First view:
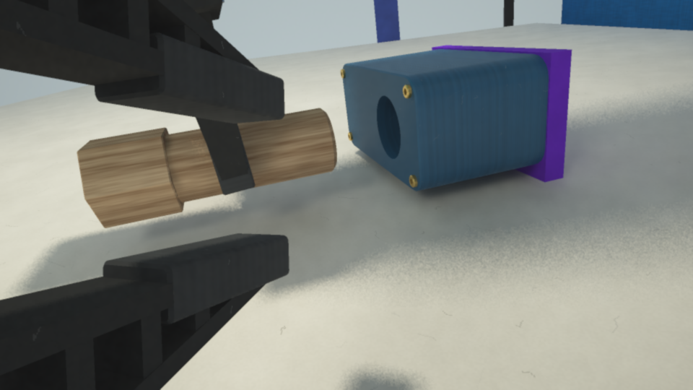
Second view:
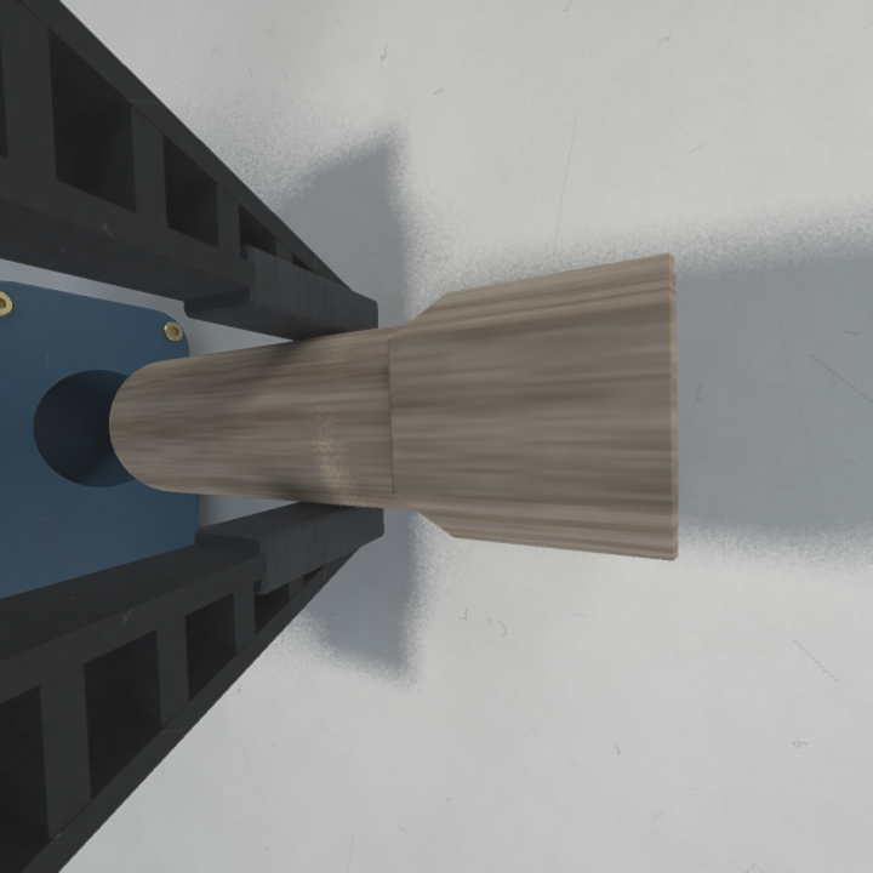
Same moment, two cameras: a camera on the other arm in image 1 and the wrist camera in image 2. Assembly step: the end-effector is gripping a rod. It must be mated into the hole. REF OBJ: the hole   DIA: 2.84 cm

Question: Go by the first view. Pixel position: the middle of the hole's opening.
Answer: (388,127)

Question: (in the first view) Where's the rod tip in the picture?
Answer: (329,139)

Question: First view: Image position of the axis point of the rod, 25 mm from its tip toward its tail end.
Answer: (272,150)

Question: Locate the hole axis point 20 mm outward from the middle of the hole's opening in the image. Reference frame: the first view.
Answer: (345,135)

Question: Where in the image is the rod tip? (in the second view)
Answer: (176,426)

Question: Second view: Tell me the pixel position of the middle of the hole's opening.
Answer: (107,428)

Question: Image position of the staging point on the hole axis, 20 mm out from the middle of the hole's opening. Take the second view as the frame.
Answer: (155,426)

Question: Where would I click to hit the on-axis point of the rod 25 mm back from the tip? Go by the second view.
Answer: (258,423)

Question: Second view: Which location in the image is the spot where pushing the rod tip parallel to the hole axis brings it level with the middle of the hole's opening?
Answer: (107,428)

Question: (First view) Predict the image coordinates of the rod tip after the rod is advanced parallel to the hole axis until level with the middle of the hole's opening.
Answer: (388,128)

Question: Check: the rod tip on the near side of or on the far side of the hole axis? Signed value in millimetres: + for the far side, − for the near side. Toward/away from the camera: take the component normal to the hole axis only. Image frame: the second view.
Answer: 0.2
